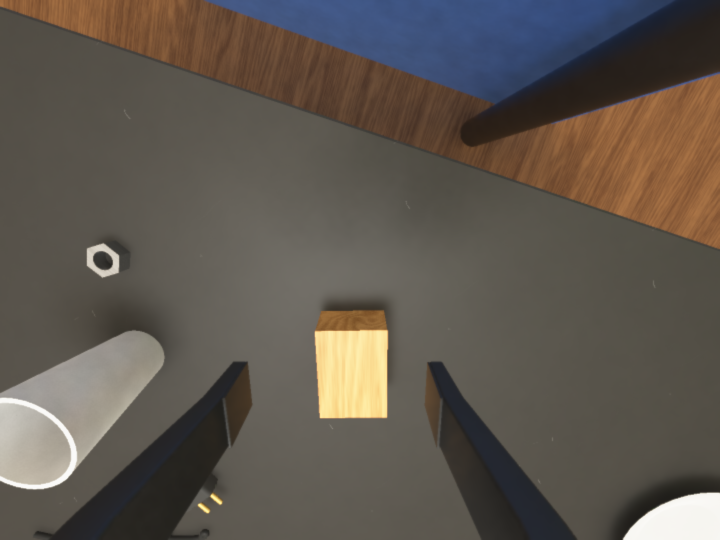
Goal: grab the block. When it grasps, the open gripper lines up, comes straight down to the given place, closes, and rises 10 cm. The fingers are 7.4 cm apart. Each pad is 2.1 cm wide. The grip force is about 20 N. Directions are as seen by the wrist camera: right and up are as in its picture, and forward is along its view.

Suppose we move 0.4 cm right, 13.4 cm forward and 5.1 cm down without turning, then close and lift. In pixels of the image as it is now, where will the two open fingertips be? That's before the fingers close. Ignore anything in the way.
(309, 388) and (398, 388)

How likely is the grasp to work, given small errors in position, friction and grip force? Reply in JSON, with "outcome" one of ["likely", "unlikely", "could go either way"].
{"outcome": "likely"}
